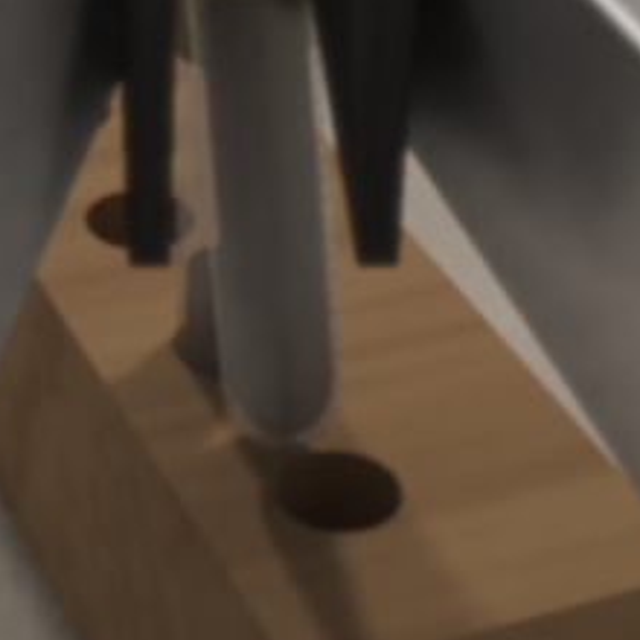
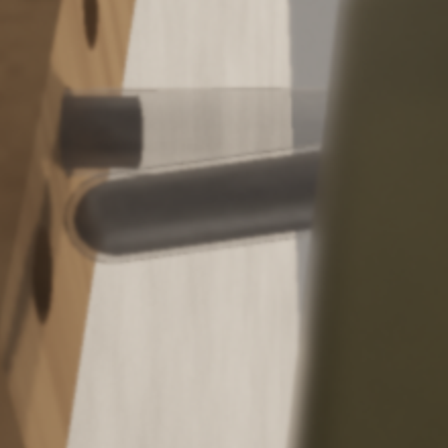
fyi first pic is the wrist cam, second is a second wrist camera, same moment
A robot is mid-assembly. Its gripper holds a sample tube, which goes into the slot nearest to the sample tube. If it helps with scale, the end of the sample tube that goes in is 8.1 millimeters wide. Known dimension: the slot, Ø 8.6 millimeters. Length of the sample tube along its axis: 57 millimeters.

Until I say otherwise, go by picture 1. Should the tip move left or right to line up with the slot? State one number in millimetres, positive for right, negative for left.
4
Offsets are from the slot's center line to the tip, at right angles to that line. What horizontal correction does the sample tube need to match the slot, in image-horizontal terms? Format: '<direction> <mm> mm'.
right 4 mm
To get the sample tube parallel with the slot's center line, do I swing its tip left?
Yes
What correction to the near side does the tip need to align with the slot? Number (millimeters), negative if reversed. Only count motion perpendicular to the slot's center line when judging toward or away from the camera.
3
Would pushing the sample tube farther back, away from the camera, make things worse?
Yes
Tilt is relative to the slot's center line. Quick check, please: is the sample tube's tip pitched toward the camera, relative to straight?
Yes
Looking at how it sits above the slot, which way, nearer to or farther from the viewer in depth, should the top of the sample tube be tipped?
Toward the viewer
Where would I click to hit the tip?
(287, 438)
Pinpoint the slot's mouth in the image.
(338, 490)
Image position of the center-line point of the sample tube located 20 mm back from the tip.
(265, 174)
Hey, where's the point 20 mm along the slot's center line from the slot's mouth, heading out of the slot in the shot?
(352, 238)
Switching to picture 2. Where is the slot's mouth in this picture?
(43, 275)
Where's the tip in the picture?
(65, 224)
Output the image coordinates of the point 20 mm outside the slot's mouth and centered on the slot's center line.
(273, 273)
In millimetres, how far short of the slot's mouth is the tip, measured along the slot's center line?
2 mm
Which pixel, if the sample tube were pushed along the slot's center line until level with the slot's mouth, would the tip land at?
(46, 225)
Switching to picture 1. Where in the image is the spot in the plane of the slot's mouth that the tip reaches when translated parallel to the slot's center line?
(287, 458)
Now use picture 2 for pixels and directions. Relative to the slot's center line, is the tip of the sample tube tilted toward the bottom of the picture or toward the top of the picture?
Down
